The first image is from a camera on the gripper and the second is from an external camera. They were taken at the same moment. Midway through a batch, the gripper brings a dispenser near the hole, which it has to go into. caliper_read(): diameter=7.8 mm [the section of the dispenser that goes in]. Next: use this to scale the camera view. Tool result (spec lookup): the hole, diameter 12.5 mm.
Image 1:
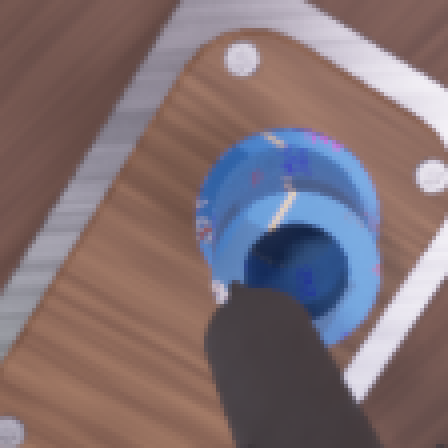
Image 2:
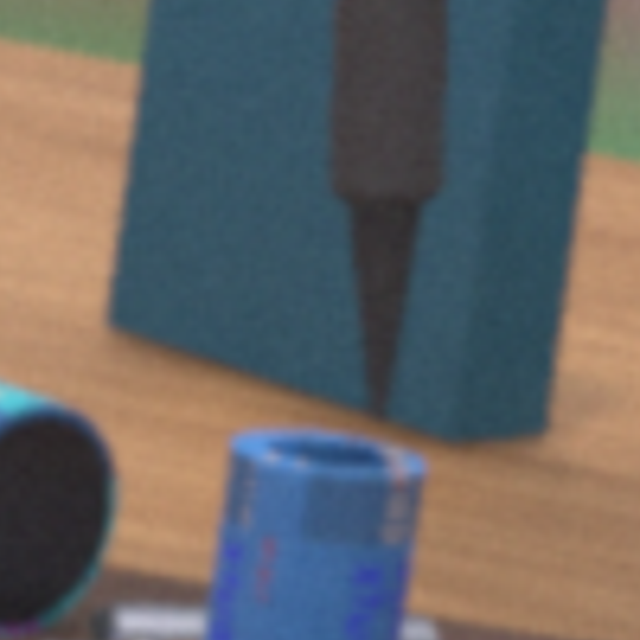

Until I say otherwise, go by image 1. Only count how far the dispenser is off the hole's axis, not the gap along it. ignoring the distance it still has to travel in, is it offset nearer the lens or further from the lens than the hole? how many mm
nearer the lens, 1 mm
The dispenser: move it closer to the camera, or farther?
Farther
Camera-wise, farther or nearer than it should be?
Nearer
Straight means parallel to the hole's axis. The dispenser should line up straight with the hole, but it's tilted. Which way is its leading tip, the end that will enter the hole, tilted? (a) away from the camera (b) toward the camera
a
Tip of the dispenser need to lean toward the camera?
Yes
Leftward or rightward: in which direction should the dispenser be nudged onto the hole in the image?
Rightward
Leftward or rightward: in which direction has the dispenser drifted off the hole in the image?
Leftward
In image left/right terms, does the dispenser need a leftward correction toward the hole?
No
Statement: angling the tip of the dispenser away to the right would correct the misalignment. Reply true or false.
true
